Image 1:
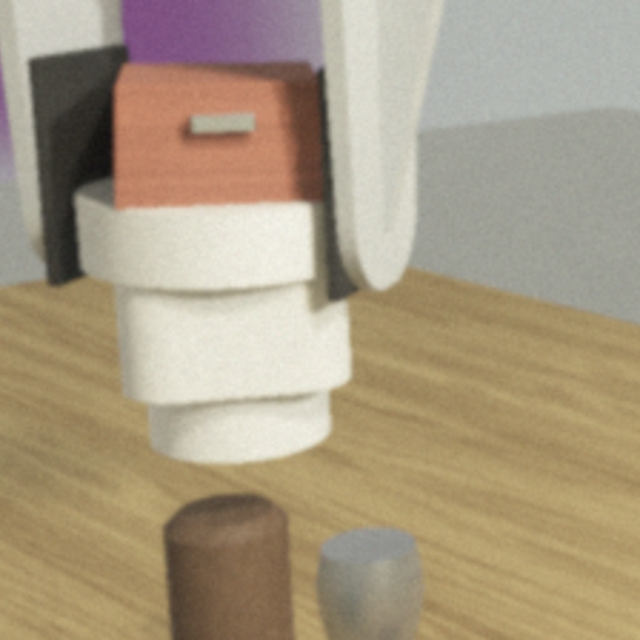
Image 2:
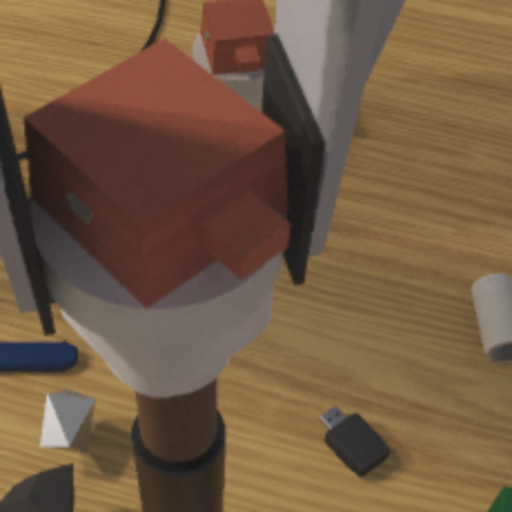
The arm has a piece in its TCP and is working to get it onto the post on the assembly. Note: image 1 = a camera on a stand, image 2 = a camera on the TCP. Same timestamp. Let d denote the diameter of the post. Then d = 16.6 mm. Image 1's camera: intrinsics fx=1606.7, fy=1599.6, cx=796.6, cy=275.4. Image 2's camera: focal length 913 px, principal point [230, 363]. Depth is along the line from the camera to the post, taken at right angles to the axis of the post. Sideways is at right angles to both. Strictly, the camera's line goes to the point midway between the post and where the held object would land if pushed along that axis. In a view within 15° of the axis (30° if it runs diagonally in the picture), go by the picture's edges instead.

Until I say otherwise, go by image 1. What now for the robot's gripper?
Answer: Move the piece 0.3 cm to the left and 0.2 cm toward the viewer. Then slide it straight on.
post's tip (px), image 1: [225, 509]
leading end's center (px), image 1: [242, 435]
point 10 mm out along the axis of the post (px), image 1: [220, 442]
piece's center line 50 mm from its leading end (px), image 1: [219, 78]
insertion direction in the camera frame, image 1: [-0.02, 0.97, 0.24]
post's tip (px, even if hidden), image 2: [174, 353]
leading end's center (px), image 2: [168, 339]
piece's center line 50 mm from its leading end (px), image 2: [154, 129]
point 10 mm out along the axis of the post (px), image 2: [172, 322]
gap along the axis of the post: 1.0 cm
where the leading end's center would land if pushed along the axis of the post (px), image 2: [170, 369]
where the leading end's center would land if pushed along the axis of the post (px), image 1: [246, 502]
